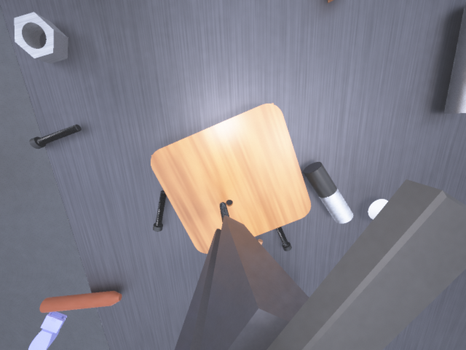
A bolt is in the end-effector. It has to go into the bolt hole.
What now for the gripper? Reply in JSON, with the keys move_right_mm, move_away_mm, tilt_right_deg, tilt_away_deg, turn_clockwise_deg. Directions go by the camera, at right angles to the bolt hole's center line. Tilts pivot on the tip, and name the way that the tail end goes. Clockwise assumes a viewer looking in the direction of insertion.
{"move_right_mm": 5.8, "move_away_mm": 1.4, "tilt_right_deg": -6, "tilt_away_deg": -3, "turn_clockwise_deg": 0}
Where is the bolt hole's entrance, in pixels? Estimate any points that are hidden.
(229, 202)
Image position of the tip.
(222, 205)
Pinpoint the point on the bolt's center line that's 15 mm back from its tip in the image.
(224, 214)
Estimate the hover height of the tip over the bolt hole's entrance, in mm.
6.8 mm
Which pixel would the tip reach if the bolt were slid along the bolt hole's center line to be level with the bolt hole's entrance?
(222, 201)
